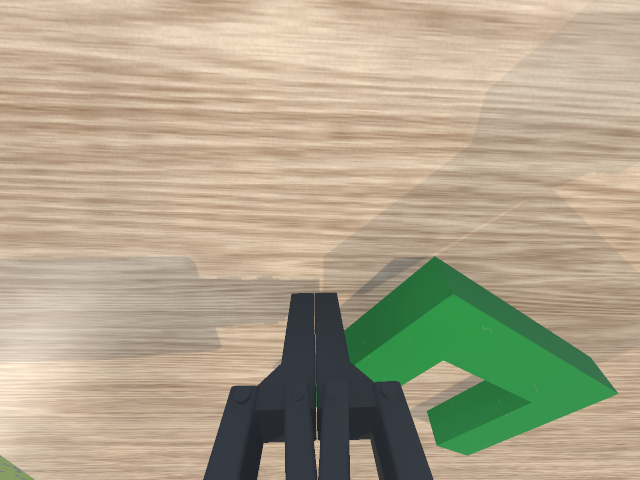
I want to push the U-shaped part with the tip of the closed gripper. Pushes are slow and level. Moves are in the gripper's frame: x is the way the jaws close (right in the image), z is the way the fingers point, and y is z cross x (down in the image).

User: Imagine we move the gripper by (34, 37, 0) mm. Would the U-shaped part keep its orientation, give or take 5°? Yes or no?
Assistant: No

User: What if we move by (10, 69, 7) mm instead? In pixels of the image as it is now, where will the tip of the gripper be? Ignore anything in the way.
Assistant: (333, 385)
